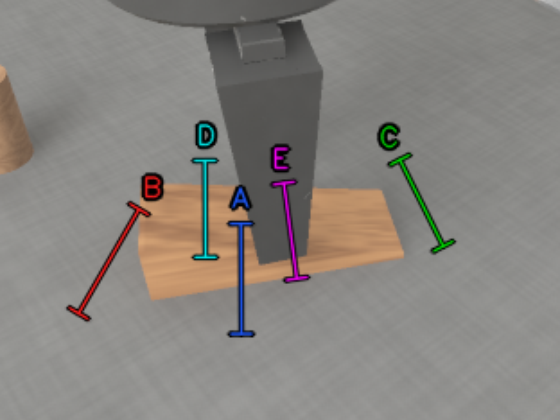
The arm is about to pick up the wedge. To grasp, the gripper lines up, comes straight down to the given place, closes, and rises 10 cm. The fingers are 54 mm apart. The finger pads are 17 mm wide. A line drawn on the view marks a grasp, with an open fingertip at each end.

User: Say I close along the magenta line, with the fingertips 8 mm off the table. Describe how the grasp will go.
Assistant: It's held firmly, and lifts cleanly.
